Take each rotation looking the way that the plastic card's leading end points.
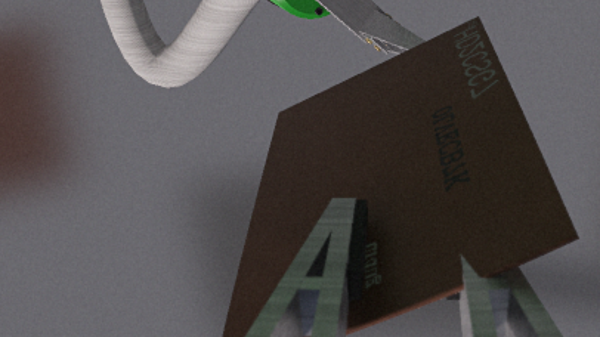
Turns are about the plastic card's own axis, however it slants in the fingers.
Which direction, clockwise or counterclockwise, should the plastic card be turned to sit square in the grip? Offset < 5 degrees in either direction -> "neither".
clockwise

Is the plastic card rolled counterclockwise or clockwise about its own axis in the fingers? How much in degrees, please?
counterclockwise, 27 degrees
